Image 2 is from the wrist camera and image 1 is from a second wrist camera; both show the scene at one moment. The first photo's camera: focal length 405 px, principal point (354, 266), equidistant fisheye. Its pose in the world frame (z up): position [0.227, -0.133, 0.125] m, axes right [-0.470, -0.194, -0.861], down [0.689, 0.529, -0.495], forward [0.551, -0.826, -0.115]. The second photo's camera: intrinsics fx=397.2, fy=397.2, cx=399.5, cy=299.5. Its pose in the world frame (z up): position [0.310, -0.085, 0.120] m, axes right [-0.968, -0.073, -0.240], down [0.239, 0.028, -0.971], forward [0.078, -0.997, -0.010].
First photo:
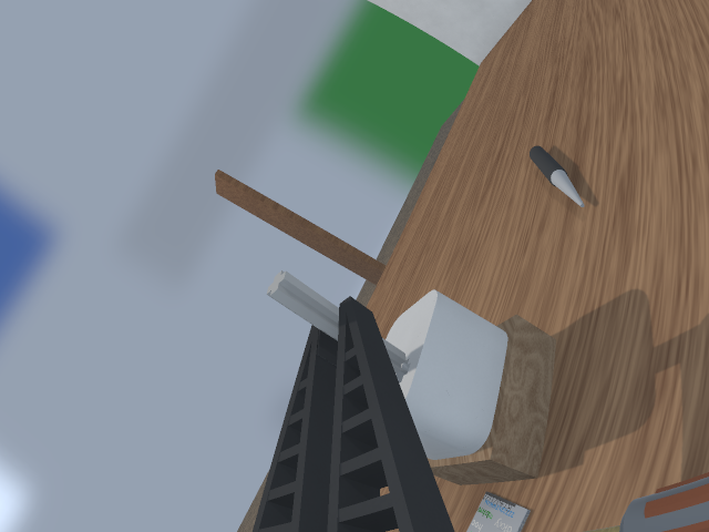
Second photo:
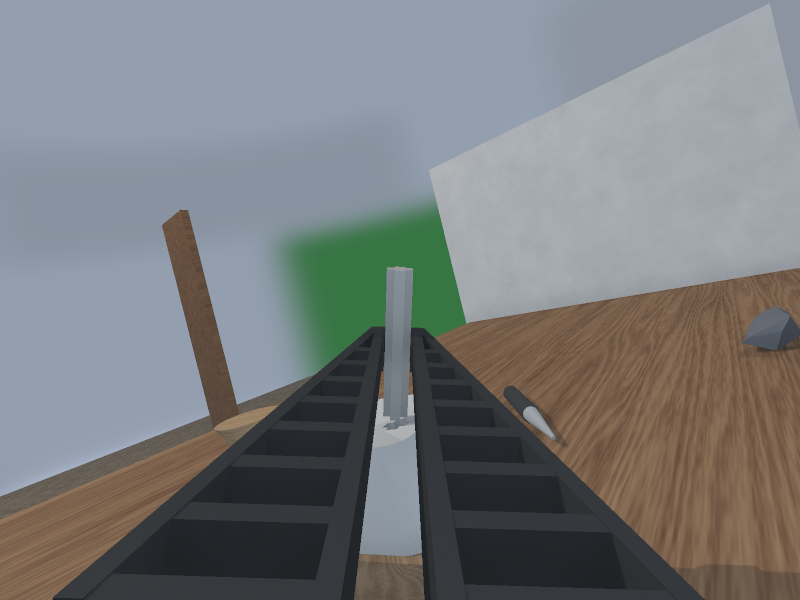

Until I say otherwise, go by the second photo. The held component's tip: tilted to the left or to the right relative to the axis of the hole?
left
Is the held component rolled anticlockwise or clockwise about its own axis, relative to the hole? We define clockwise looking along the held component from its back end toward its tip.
anticlockwise
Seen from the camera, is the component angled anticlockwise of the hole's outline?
Yes
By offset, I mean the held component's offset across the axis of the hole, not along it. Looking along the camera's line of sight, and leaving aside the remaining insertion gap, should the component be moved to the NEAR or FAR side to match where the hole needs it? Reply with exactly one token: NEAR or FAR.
NEAR
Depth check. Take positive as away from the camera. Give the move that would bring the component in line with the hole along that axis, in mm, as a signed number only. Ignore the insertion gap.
-3
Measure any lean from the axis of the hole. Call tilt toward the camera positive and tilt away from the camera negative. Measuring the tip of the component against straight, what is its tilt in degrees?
-14°
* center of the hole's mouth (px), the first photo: (402, 371)
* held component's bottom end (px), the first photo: (396, 362)
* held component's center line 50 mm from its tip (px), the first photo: (301, 300)
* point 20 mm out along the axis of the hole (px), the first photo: (360, 349)
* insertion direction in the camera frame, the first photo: [0.86, 0.50, 0.11]
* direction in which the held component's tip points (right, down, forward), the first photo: [0.72, 0.55, 0.43]
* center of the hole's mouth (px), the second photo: (396, 424)
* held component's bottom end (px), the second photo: (395, 414)
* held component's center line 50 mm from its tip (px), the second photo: (399, 298)
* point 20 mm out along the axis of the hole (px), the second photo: (385, 377)
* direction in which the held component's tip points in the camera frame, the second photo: [-0.03, 0.97, 0.23]
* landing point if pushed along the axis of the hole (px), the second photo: (397, 421)
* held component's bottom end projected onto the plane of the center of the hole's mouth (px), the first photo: (403, 366)
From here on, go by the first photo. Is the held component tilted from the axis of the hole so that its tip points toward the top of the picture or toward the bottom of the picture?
down
